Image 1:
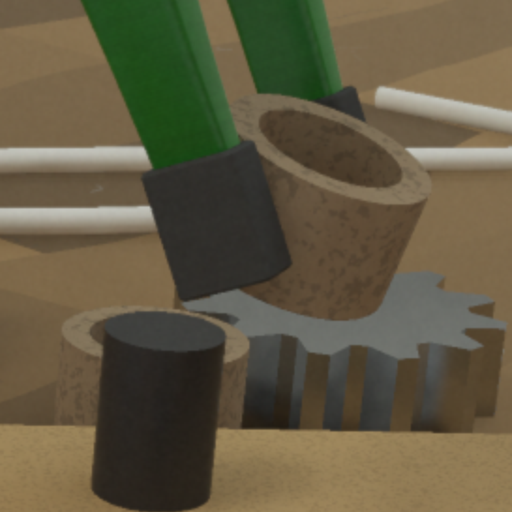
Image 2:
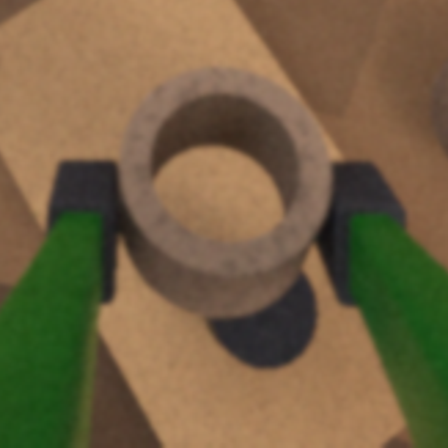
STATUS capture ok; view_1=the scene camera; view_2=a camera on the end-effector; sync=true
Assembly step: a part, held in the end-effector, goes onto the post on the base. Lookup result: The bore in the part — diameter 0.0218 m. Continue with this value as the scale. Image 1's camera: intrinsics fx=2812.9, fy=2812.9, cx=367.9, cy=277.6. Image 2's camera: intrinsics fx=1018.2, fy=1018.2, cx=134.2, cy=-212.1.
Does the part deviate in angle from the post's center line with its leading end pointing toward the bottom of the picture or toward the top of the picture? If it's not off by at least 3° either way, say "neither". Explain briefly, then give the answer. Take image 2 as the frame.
Leading end at x=214, y=213
10 mm back along its center line: x=220, y=188
If it were straight, that would be at x=219, y=209
The difference has a component of 20.9 px toward the top of the picture
At about 7.15 px/mm, that's 20.9 / 7.15 = 2.9 mm
Its back end leans asin(2.9 / 10) = 17° that way, so its leading end points toward the bottom of the picture
=> Down
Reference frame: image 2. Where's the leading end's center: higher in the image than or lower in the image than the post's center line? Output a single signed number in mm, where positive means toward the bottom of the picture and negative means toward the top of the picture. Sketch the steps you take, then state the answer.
Leading end at x=214, y=213, post at x=264, y=308
Gap along the axis ≈ 10.8 mm
Pushed straight on, it lands at x=210, y=217
Its miss has a component of 91.1 px toward the top of the picture
Scale that way ≈ 6.68 px/mm
Offset = 91.1 / 6.68 = 13.6 mm
=> -13.6
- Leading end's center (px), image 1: x=282, y=263
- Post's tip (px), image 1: x=165, y=330
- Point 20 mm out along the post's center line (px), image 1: x=177, y=196
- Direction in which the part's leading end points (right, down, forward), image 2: [-0.02, 0.68, 0.73]
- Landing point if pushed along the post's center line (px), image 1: x=274, y=334
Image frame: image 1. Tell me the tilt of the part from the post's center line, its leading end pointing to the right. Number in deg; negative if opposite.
-15
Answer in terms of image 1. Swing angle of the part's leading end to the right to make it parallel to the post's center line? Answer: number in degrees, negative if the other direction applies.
15
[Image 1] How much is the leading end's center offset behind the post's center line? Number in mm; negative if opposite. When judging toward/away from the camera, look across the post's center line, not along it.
2.9
